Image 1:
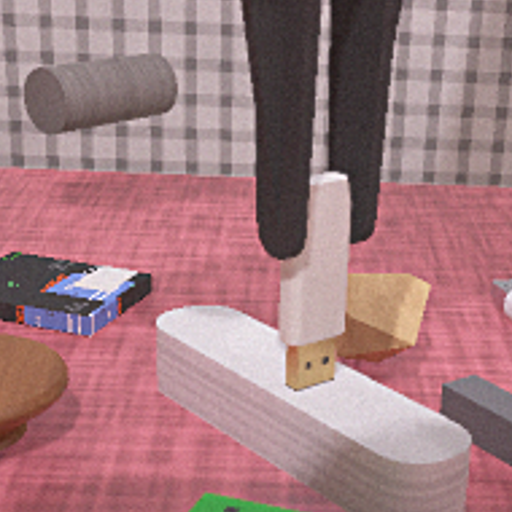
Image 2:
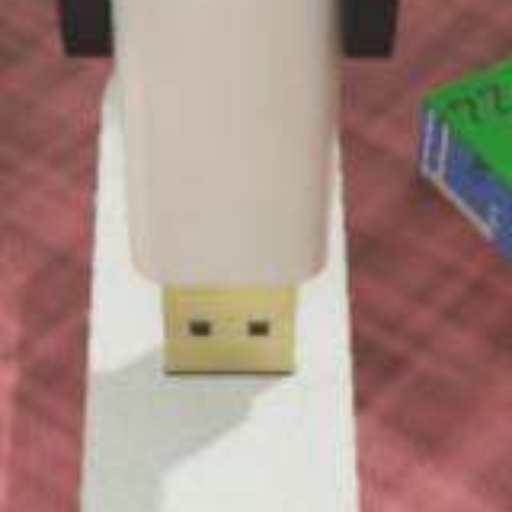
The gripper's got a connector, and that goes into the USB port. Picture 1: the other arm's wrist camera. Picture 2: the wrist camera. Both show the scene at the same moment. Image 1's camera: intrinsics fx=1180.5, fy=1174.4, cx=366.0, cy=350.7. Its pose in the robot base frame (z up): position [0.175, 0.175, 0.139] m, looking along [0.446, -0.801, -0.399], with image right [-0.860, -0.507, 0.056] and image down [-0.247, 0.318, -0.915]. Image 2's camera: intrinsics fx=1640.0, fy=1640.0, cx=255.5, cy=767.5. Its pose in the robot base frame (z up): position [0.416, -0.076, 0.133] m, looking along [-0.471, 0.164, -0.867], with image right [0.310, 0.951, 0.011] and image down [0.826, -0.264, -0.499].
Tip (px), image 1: [310, 381]
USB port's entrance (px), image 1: [310, 382]
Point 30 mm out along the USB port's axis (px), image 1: [314, 264]
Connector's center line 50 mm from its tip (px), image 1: [318, 179]
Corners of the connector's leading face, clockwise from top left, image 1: [284, 384], [323, 372], [335, 378], [296, 391]
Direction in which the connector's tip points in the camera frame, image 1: [-0.06, 0.92, 0.40]
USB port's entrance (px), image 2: [229, 356]
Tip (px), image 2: [229, 355]
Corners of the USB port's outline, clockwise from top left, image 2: [164, 338], [294, 338], [295, 375], [163, 375]
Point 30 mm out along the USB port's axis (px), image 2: [228, 81]
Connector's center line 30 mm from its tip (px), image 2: [228, 79]
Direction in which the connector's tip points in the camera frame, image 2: [-0.01, 0.50, 0.87]
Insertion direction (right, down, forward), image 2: [-0.01, 0.50, 0.87]
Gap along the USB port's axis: 0.2 mm
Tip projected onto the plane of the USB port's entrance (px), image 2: [229, 356]
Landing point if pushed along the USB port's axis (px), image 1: [310, 382]
